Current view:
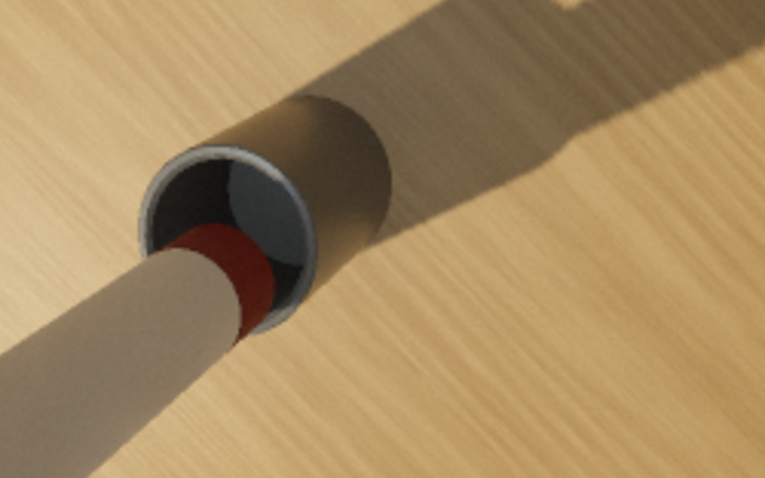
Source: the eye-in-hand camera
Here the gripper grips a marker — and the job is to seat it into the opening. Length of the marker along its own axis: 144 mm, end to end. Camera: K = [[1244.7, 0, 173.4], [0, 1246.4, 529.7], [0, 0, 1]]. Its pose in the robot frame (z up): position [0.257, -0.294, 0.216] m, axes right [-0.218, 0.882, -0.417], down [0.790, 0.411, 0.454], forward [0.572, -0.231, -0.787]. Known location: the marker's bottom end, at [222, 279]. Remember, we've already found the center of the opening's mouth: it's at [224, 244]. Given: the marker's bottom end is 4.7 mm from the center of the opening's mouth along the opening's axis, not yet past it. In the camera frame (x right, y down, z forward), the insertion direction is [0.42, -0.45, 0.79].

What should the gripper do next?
Move the marker 4.0 mm toward the top of the picture. Then slide it straight in.

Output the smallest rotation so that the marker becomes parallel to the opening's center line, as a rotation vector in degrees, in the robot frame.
[0, 0, 0]

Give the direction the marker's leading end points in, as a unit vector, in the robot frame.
[0.00, 0.00, -1.00]

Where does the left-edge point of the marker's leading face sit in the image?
[175, 272]

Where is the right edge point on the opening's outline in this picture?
[302, 255]

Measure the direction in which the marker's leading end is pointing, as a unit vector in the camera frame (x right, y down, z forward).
[0.42, -0.46, 0.79]

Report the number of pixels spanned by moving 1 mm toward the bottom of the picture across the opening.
6.3

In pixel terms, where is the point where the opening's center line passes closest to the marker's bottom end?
[212, 252]

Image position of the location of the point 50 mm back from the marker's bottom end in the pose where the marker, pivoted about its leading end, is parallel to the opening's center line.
[63, 401]

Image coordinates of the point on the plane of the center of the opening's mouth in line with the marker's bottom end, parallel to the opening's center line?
[233, 270]
